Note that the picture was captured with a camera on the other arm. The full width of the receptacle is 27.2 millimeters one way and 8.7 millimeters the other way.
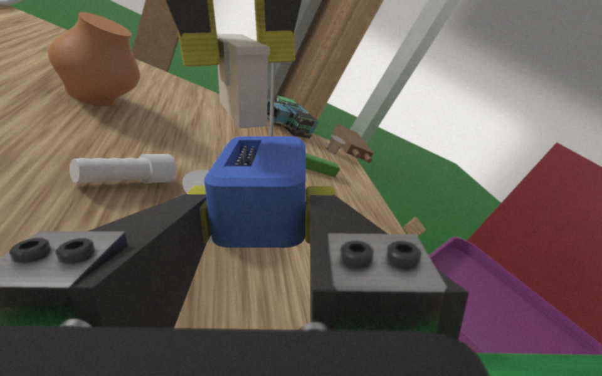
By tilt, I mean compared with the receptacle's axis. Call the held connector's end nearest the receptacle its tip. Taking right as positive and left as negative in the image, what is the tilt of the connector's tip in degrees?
-2.8°
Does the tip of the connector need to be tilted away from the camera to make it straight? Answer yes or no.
no
